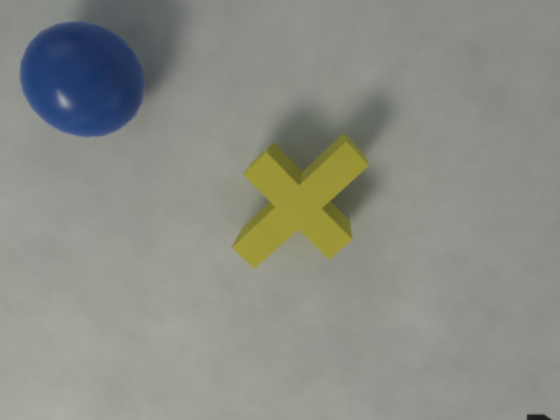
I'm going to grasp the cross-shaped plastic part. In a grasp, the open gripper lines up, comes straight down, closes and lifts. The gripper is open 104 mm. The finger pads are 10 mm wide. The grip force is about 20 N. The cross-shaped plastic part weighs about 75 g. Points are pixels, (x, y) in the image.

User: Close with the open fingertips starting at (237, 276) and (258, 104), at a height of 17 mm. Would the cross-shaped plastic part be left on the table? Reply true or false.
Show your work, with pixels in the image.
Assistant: Way in: clear.
The fingers overlap it by 17 mm from their tips.
They meet a corner or a slope.
That's too steep for friction to hold.
Answer: true
